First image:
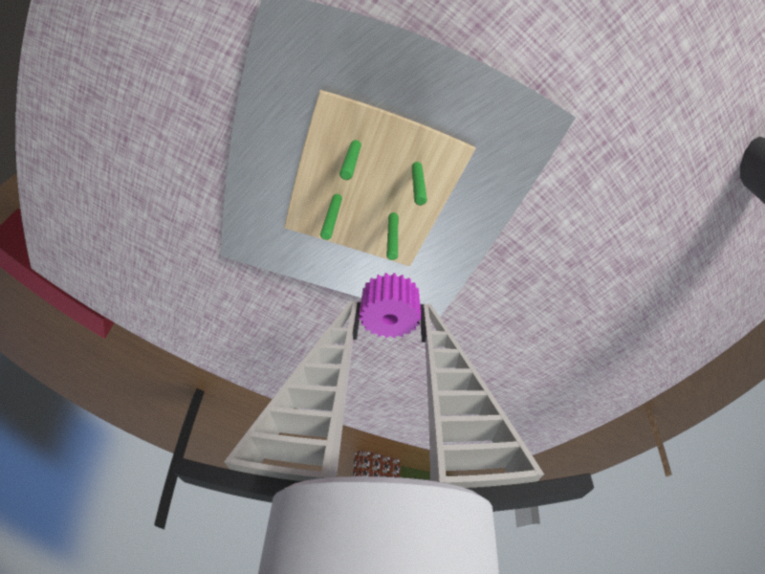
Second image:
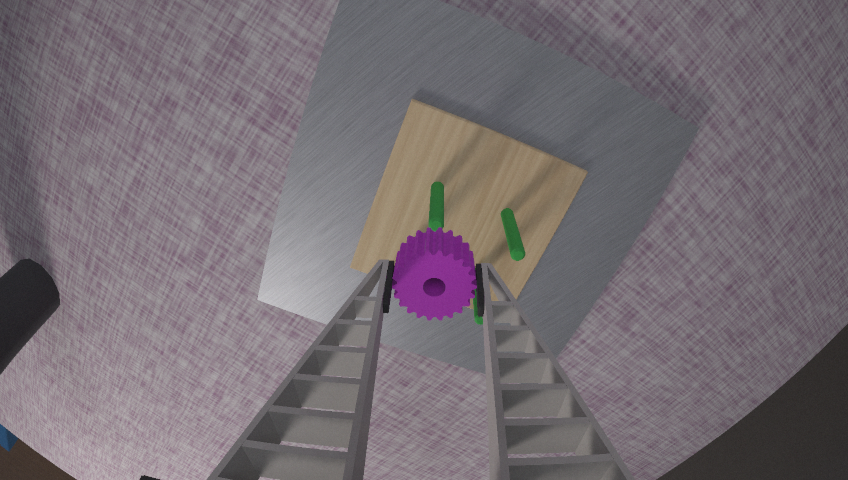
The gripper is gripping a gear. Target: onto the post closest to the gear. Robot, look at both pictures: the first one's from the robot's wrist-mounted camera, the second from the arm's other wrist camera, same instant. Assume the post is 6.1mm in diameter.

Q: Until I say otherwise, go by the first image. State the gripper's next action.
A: It's lined up and straight, so guide it straight on.
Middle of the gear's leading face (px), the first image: x=390, y=294
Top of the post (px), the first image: x=392, y=257
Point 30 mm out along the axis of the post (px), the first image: x=390, y=299
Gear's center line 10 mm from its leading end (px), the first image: x=390, y=310
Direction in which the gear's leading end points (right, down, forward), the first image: [0.04, -0.69, 0.72]
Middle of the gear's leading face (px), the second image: x=435, y=261
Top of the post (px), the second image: x=436, y=225
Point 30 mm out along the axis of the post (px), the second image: x=434, y=266
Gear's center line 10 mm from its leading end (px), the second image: x=434, y=278
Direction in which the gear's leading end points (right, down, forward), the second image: [0.04, -0.48, 0.88]
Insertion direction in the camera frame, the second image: [0.04, -0.48, 0.88]
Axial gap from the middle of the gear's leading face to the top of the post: 26.9 mm
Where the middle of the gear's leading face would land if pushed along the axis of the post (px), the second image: x=436, y=225
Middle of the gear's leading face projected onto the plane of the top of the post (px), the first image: x=392, y=257
